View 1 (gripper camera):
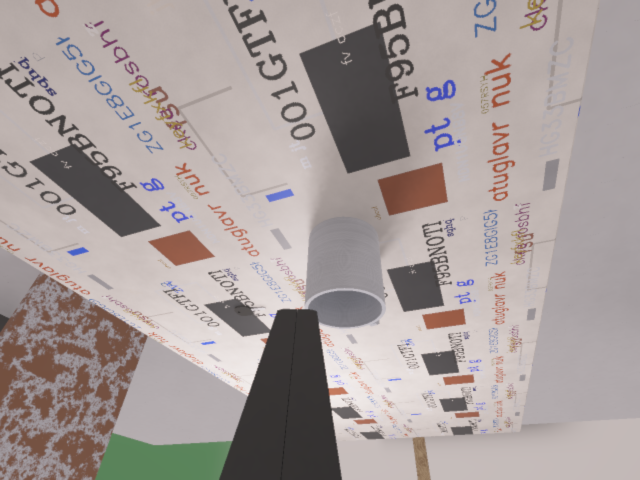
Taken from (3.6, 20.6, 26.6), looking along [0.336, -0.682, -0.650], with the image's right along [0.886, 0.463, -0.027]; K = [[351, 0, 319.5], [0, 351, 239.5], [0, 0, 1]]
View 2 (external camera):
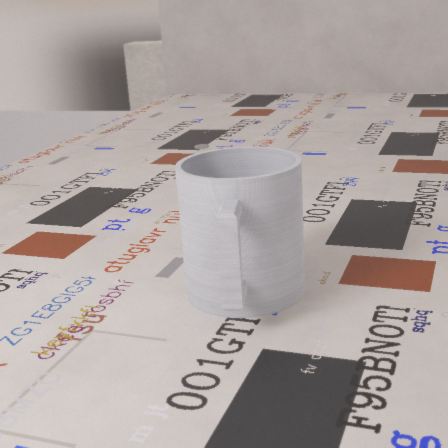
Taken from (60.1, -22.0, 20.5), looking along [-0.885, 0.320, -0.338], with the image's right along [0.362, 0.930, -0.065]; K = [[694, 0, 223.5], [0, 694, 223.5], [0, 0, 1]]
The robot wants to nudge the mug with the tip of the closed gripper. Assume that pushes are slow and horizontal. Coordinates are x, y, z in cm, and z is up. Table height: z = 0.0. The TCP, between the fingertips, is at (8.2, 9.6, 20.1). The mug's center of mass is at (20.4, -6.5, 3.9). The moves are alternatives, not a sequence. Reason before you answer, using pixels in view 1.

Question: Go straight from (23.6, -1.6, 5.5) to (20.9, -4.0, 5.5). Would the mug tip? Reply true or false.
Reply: Center of mass: (346, 270)
Path: (398, 268) to (363, 272)
The push is 5.5 cm up, and the edge of the base is 4.1 cm past the center of mass.
Tipping takes table friction over about 0.7, and most tables have less.
Answer: false

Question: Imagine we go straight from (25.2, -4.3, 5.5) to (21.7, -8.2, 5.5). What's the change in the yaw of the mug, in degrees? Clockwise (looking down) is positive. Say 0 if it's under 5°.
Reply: Center of mass: (346, 270)
Path: (395, 285) to (349, 293)
Looking along the push, its line passes 2.2 cm left of the center of mass.
Pushing on the left turns it clockwise.
Answer: 21

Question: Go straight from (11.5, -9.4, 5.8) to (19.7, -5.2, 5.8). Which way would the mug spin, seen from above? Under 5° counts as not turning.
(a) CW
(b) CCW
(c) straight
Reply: Center of mass: (346, 270)
Path: (259, 275) to (347, 278)
Looking along the push, its line passes 1.4 cm left of the center of mass.
Pushing on the left turns it clockwise.
Answer: a
